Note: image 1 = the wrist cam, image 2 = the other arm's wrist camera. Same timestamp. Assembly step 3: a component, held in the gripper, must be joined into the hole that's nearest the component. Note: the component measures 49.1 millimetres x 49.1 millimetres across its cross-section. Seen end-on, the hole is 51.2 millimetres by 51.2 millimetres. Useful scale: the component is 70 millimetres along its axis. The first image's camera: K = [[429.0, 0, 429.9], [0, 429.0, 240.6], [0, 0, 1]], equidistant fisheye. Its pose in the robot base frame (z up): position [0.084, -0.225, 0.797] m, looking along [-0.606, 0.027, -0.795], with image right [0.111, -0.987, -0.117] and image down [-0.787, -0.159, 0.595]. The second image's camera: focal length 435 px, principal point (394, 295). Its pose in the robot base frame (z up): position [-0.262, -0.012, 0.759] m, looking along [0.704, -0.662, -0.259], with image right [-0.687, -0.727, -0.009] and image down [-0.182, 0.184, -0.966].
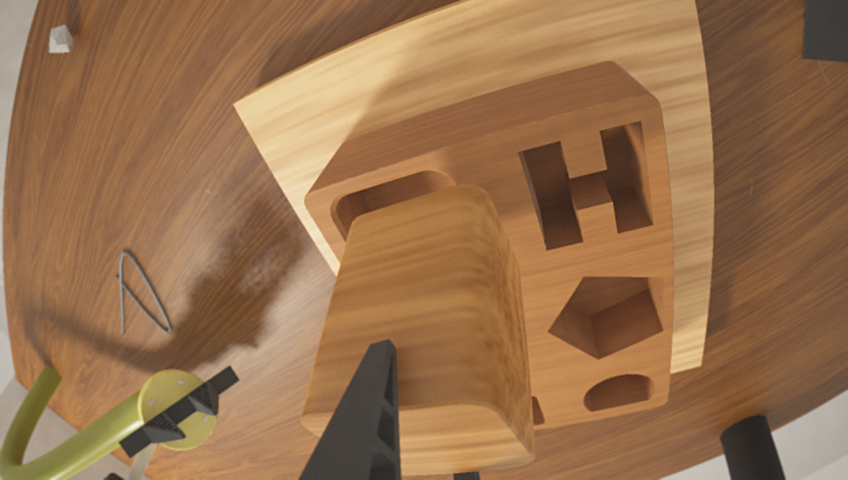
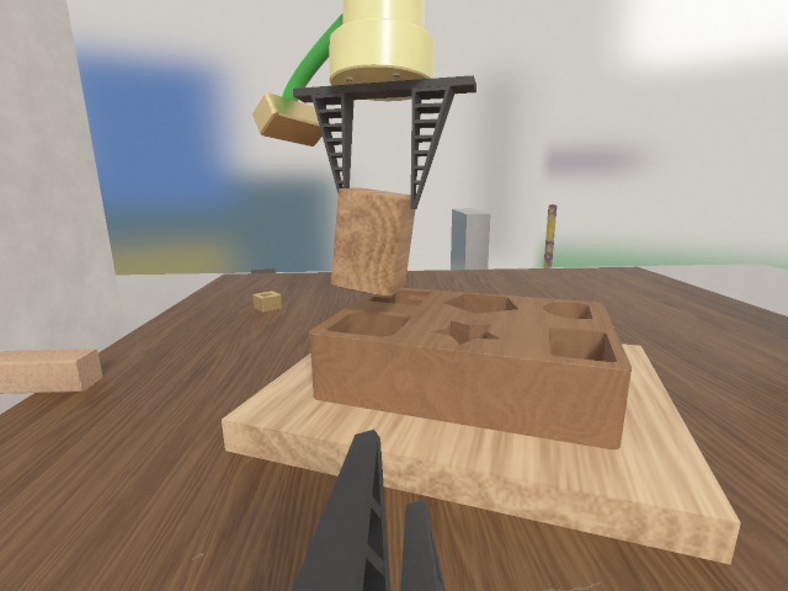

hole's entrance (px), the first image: (407, 236)
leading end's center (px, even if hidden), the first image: (438, 250)
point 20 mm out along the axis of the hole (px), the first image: (399, 267)
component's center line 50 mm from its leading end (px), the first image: (429, 380)
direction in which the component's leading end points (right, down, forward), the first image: [0.06, -0.69, 0.72]
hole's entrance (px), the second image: (369, 321)
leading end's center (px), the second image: (369, 283)
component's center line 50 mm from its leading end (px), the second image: (376, 219)
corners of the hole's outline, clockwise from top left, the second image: (322, 329), (351, 309), (411, 315), (390, 336)
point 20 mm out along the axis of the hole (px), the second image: (368, 296)
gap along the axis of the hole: 24.6 mm
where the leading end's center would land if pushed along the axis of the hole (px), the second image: (370, 313)
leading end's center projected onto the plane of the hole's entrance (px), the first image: (444, 212)
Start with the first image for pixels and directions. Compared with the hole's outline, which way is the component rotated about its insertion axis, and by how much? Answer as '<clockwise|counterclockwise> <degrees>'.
counterclockwise 2
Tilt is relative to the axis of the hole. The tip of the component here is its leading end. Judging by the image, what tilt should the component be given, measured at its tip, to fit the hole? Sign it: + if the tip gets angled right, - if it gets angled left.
4°
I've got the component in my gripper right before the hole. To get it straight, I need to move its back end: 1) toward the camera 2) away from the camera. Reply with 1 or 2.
1
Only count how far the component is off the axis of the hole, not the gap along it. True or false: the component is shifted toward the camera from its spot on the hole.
True
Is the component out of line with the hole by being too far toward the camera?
Yes
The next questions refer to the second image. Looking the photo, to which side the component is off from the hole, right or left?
Right
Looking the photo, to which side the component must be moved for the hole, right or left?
Left
